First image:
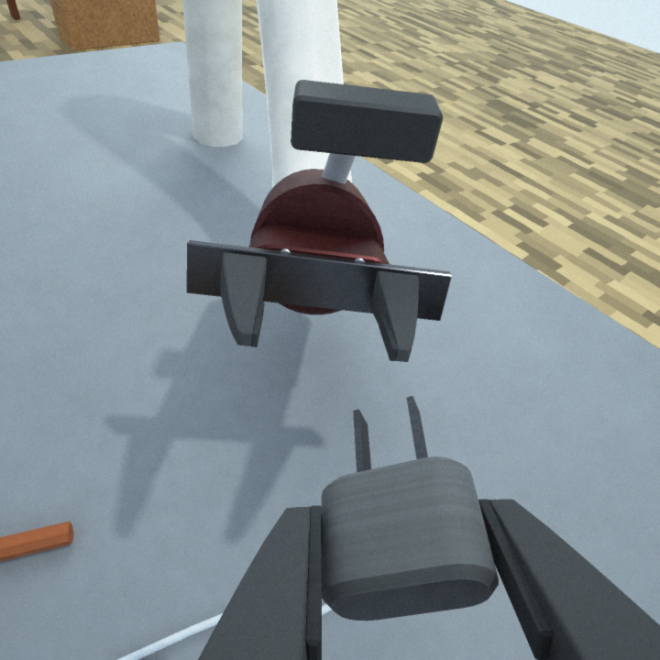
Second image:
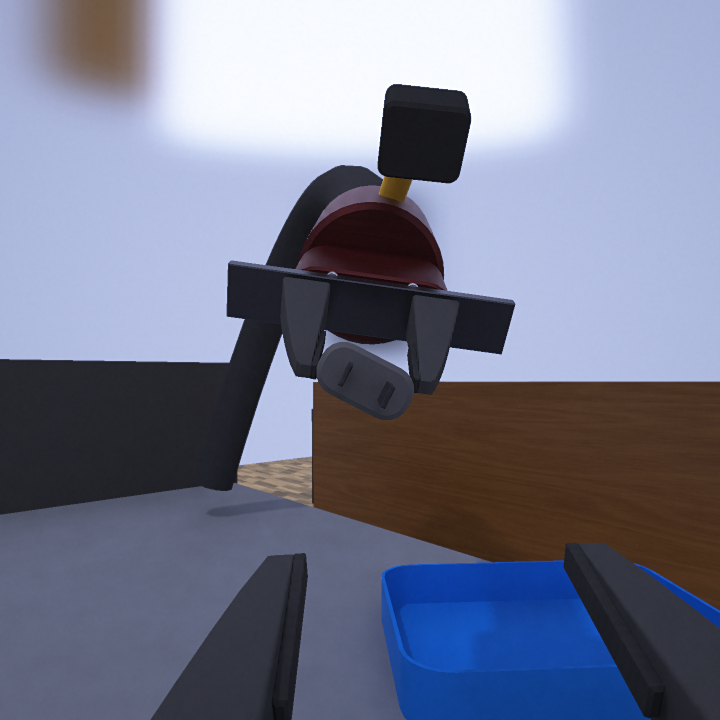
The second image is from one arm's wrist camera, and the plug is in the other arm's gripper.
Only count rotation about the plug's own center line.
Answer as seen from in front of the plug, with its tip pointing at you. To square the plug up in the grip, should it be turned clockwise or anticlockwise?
Anticlockwise

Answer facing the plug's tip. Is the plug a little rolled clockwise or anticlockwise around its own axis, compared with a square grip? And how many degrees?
Clockwise, 19 degrees

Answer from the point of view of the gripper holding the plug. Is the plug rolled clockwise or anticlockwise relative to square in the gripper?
Anticlockwise

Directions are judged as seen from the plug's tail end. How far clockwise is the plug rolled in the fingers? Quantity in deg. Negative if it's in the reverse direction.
-19
